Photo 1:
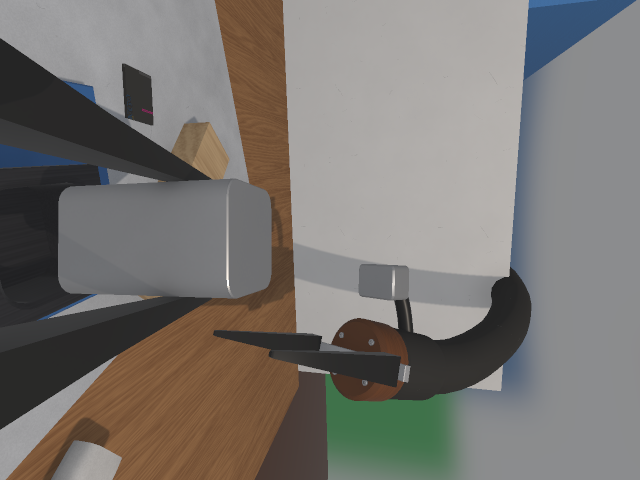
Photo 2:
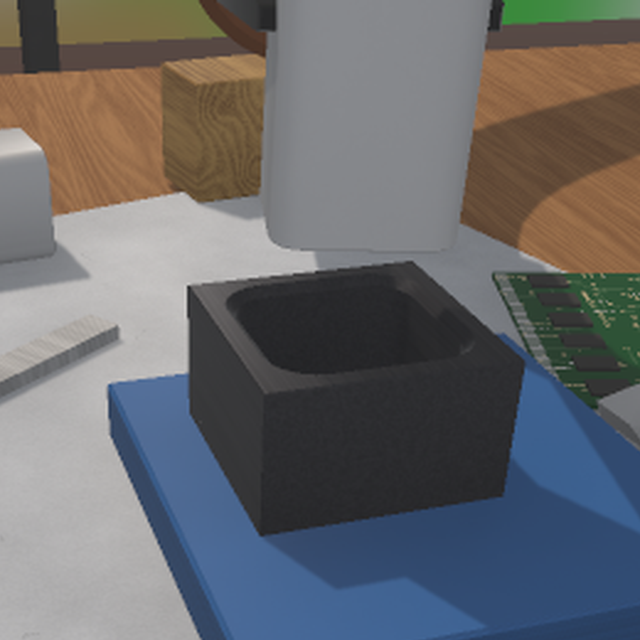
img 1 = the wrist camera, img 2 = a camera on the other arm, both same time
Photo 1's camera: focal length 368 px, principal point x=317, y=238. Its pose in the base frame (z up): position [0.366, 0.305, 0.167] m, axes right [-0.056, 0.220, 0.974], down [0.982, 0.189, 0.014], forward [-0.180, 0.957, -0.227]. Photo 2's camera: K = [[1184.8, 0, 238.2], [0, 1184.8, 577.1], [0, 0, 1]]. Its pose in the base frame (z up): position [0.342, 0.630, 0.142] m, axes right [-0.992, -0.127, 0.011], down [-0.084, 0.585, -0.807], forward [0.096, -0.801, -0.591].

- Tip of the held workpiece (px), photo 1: x=102, y=240
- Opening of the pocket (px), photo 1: x=54, y=239
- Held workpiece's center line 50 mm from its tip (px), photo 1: x=235, y=238
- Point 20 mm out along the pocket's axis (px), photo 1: x=101, y=240
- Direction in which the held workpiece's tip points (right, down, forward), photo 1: [-0.97, 0.01, 0.23]
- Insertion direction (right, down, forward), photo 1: [-0.97, -0.01, 0.23]
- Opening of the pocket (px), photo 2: x=346, y=319
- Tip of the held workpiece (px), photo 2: x=354, y=218
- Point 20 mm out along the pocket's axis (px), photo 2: x=353, y=220
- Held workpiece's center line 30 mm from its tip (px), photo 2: x=370, y=47
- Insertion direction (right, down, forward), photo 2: [-0.01, 0.81, 0.59]
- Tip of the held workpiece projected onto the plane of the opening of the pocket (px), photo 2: x=347, y=319
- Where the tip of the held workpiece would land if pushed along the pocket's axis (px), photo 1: x=54, y=239

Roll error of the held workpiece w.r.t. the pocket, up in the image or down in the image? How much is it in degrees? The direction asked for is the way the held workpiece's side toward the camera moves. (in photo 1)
Up, 14°

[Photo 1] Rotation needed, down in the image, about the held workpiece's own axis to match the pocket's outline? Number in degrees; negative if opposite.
+14

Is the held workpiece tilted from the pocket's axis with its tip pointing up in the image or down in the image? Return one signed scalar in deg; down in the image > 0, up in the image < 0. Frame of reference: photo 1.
+1

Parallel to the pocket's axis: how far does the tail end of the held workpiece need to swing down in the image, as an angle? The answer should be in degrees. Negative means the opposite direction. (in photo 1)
+1

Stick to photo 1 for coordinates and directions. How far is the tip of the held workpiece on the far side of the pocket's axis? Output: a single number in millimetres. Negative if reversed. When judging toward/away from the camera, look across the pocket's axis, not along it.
0
